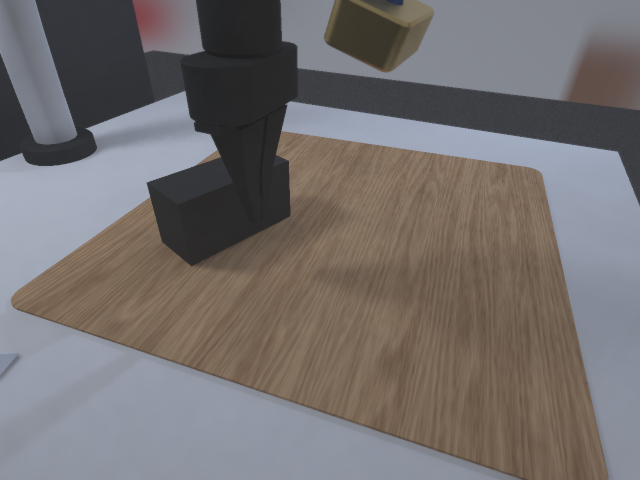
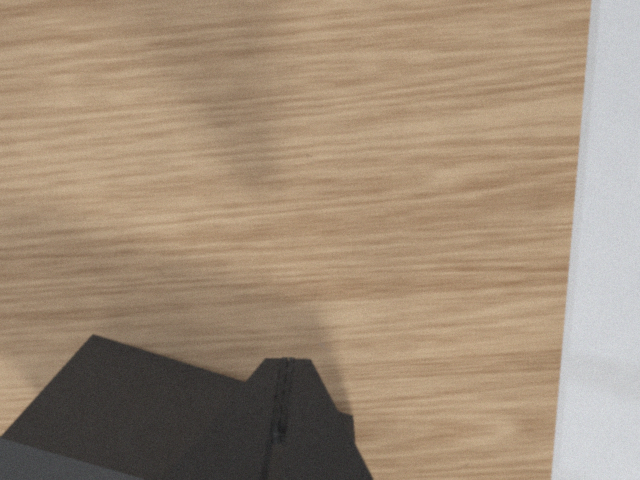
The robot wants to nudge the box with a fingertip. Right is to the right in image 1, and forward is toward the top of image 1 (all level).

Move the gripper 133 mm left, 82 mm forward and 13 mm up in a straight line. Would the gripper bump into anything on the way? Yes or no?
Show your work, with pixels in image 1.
Path of the gripper's tip: (258, 220) to (131, 162)
Height above the table: 51 mm to 64 mm
After 42 mm, a finger hits the box at (222, 186).
Answer: Yes
